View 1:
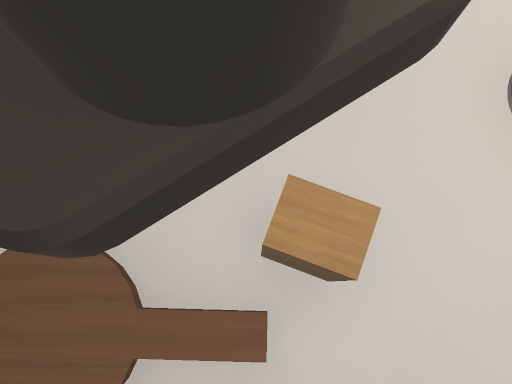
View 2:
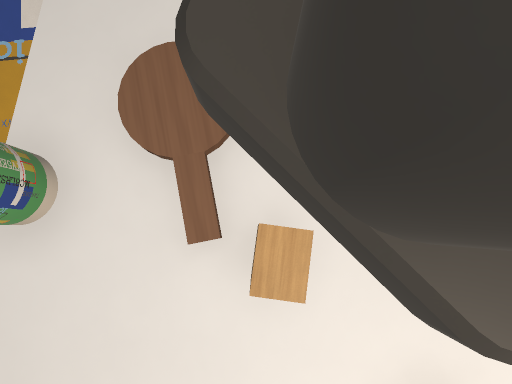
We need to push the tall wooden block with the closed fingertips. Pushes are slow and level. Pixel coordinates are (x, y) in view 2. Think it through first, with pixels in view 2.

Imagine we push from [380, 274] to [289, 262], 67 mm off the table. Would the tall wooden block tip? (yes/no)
Center of mass: [277, 257]
The push is 67 mm up, and the edge of the base is 16 mm past the center of mass.
Tipping takes table friction over about 0.2, and most tables have more.
Answer: yes
